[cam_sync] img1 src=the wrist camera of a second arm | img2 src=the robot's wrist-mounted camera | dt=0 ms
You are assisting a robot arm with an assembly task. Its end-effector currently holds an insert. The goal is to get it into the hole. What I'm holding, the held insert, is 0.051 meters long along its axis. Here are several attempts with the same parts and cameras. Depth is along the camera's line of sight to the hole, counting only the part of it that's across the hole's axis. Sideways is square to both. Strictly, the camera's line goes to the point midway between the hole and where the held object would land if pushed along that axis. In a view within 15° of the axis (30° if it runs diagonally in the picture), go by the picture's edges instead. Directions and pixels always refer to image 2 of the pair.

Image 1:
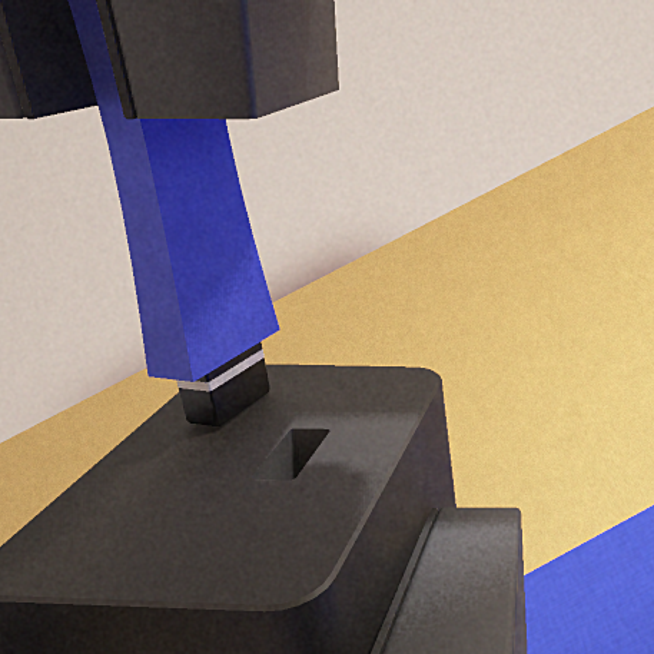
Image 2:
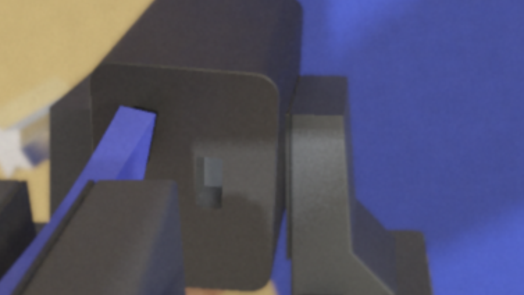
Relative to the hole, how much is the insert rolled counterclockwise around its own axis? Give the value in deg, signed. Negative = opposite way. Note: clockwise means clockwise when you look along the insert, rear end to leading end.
-10

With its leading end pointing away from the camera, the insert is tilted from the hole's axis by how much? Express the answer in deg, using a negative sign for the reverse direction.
2

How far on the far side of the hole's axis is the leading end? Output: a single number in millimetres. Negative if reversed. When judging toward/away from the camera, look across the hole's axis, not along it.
-3.5
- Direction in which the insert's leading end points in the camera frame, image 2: [-0.02, -0.34, 0.94]

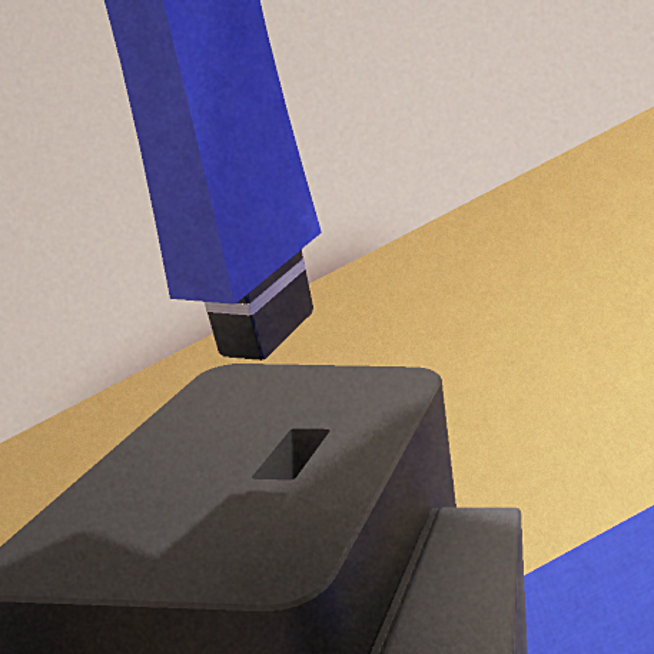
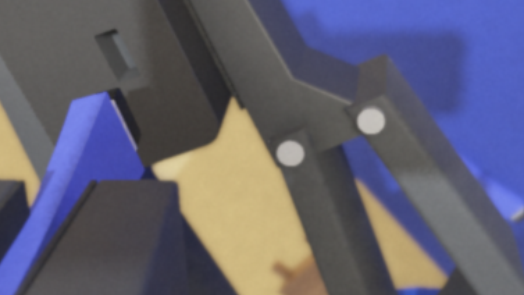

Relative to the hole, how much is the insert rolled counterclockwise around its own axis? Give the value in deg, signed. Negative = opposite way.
-5

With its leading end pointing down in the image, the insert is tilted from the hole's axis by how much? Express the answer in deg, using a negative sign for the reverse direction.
-4

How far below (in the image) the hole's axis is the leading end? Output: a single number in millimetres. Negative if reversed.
3.1
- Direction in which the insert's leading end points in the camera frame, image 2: [-0.08, -0.44, 0.89]

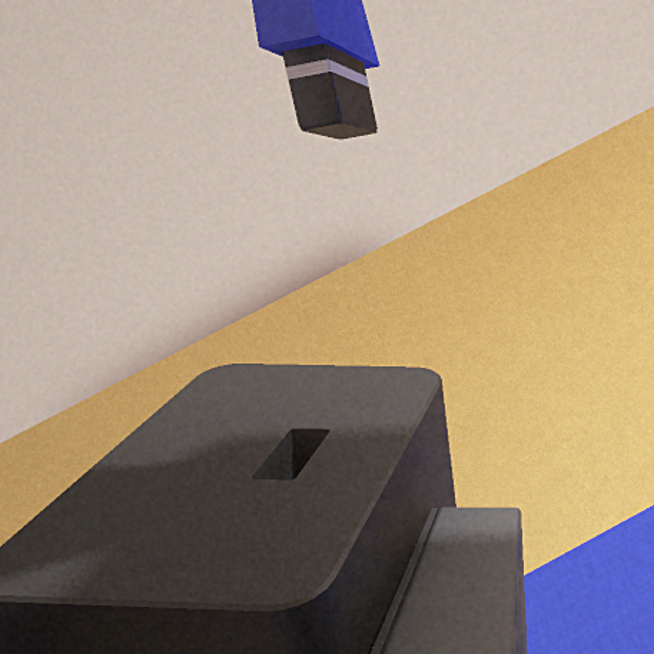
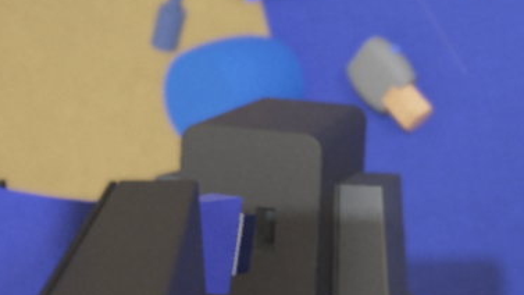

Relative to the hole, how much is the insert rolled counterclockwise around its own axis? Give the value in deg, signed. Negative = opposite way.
1

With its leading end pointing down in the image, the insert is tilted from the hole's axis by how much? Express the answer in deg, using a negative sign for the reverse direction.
16

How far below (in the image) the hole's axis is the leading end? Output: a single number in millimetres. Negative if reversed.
-7.0
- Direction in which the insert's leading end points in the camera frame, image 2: [0.34, 0.20, 0.92]

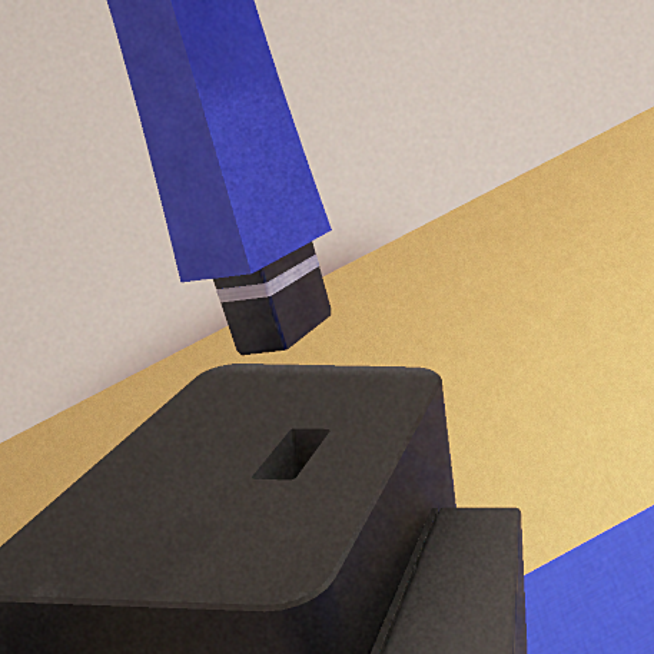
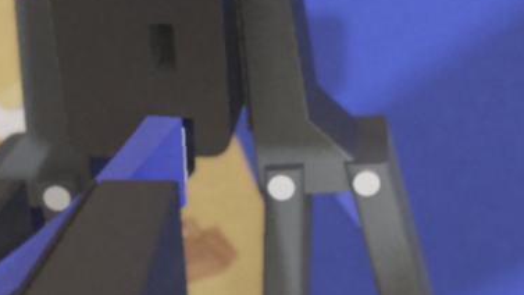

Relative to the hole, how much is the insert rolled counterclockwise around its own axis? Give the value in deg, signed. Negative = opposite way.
0

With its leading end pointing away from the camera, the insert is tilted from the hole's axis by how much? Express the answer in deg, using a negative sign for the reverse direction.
0

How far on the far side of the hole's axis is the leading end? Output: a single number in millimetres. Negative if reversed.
4.1
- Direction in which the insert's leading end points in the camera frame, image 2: [0.12, -0.28, 0.95]

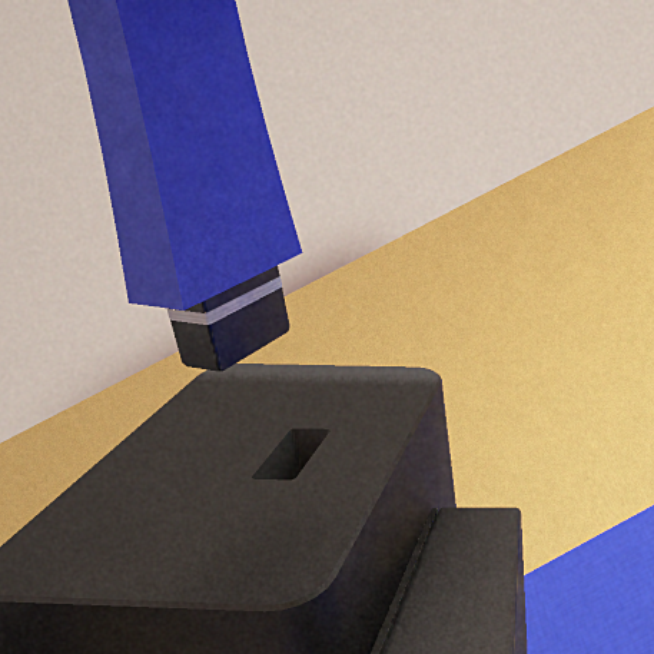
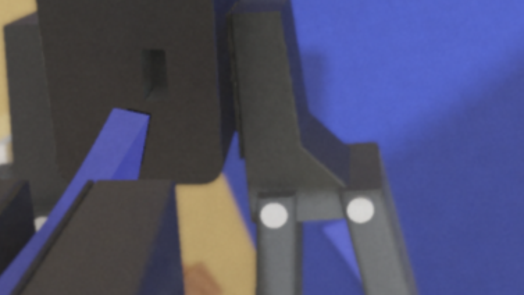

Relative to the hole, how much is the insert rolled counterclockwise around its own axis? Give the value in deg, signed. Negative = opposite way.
-14

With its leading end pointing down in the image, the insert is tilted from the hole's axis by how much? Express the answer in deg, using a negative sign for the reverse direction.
0

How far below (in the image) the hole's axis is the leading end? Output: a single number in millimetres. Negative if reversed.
4.4
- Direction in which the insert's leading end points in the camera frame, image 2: [-0.04, -0.33, 0.94]
